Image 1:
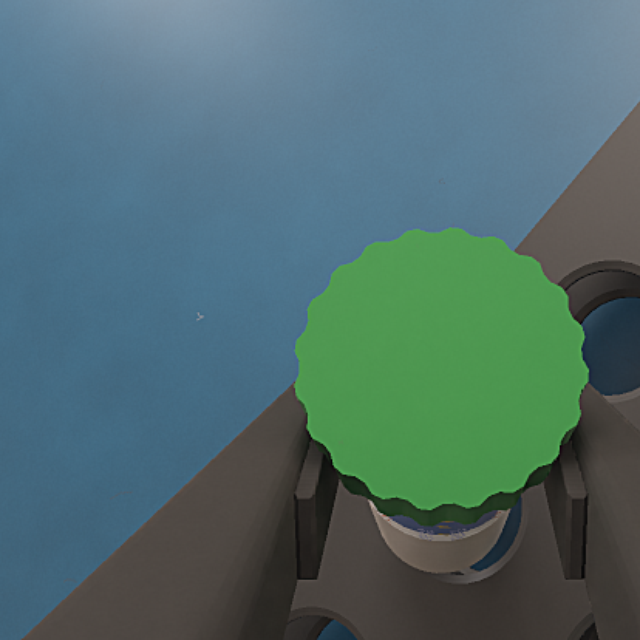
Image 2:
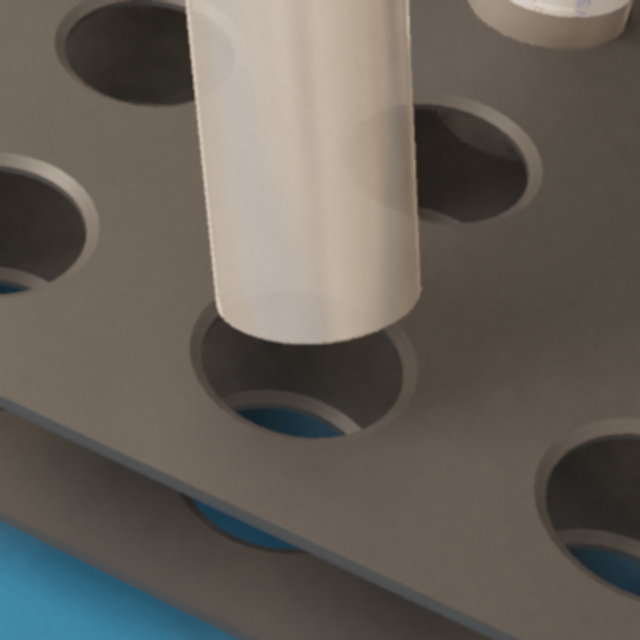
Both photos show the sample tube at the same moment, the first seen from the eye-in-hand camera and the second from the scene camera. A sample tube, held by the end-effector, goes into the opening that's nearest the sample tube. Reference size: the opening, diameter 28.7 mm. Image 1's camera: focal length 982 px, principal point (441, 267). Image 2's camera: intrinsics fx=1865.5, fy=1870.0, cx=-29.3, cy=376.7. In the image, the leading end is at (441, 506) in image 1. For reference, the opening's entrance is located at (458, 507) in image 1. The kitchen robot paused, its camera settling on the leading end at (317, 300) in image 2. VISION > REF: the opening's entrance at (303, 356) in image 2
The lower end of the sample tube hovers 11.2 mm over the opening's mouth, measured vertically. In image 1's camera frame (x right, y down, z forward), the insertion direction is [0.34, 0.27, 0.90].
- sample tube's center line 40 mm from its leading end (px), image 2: (297, 21)
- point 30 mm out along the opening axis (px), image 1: (407, 499)
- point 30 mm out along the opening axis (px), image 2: (339, 198)
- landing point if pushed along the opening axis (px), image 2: (305, 356)

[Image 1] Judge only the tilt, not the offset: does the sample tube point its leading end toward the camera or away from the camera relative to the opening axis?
away

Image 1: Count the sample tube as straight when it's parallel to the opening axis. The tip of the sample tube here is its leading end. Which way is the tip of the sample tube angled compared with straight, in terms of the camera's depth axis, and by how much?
Away from the camera, 18.9°

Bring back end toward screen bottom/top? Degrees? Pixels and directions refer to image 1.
Toward screen bottom, 9.3°
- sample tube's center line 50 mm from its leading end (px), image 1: (441, 455)
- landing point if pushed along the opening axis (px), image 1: (458, 508)
